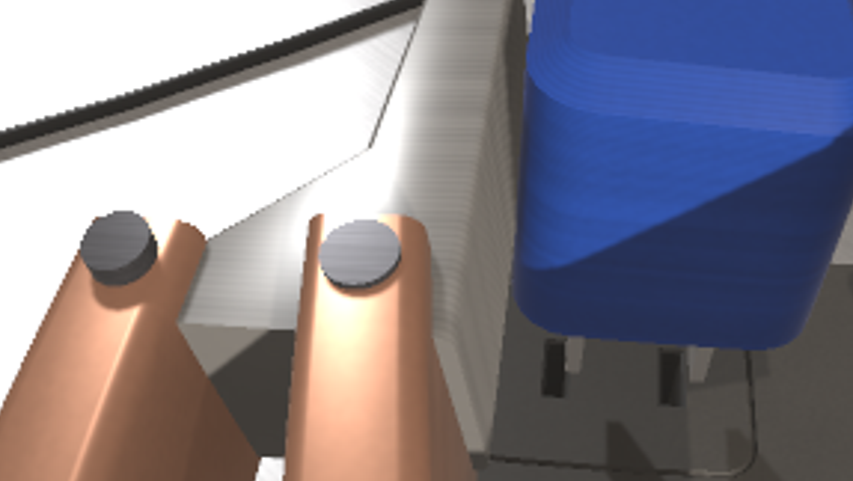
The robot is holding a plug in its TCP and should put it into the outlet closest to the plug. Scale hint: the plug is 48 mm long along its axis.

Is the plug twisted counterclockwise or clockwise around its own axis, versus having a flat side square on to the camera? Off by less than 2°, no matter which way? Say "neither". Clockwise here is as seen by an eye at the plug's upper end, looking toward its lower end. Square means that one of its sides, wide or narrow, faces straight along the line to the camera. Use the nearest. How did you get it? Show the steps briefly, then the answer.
Across its lower end, its midline runs from [566, 348] to [702, 359]
Square to the camera, that would run from [567, 340] to [701, 367]
So it's rolled about 9° counterclockwise
Answer: Counterclockwise
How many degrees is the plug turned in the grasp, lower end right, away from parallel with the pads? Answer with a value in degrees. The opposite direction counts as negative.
-8
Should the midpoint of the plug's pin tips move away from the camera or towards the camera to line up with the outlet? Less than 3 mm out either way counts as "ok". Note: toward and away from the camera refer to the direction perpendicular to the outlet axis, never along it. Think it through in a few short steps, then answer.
Lower end at [634, 354], outlet at [614, 373]
Gap along the axis ≈ 6.8 mm
Pushed straight in, it lands at [627, 389]
Its miss has a component of 13.5 px towards the camera
Scale that way ≈ 7.47 px/mm
Offset = 13.5 / 7.47 = 1.8 mm
Answer: ok
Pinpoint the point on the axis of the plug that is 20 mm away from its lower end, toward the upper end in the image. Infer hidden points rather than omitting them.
[661, 227]
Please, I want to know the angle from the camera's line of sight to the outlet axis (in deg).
35
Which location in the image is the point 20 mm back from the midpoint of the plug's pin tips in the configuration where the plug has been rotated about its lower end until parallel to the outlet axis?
[661, 227]
